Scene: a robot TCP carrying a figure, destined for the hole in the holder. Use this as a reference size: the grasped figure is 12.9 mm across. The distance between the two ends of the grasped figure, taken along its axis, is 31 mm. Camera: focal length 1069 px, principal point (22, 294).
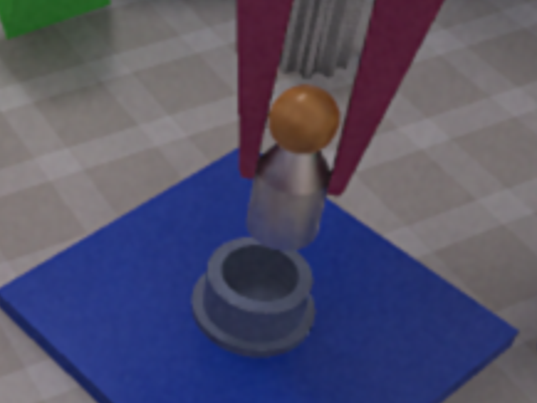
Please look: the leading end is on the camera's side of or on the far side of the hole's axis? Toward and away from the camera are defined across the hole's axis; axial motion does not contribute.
Far side

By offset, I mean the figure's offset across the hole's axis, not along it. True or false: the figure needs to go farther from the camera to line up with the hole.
False

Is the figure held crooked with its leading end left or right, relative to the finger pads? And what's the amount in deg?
Right, 1°
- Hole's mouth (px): (260, 272)
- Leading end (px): (281, 227)
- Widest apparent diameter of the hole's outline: 79 px
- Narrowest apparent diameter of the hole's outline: 55 px
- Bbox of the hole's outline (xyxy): [221, 245, 299, 301]
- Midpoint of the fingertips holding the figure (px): (290, 183)
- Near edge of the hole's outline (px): (253, 300)
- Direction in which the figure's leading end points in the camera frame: [0.03, 0.68, 0.73]
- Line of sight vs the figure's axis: 47°

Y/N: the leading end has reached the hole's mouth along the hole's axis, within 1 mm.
No
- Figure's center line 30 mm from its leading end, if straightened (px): (311, 96)
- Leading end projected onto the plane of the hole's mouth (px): (271, 269)
